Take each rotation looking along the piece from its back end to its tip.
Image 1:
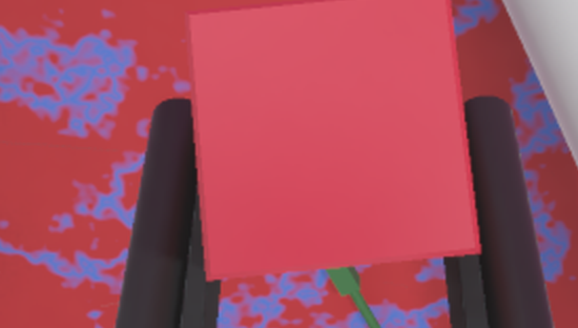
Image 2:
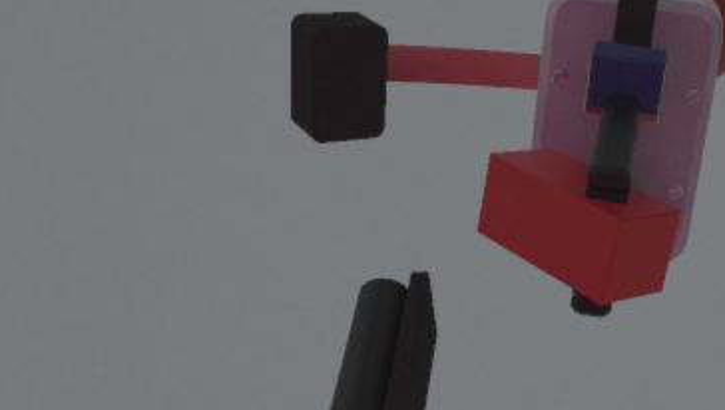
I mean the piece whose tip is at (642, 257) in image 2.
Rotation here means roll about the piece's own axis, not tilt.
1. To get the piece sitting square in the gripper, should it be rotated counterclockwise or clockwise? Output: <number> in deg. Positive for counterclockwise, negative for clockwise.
-5
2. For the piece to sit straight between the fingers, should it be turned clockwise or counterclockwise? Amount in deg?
clockwise, 5 degrees
